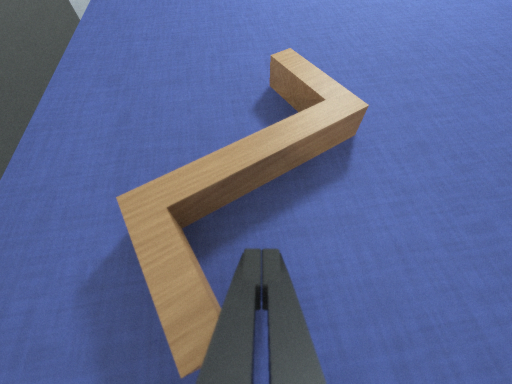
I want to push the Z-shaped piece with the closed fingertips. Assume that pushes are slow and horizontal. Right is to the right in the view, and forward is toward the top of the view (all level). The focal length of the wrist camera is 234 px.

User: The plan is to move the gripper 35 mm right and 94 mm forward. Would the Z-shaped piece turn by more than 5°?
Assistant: Yes.

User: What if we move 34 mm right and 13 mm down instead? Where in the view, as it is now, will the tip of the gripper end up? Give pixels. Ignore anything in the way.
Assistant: [329, 265]
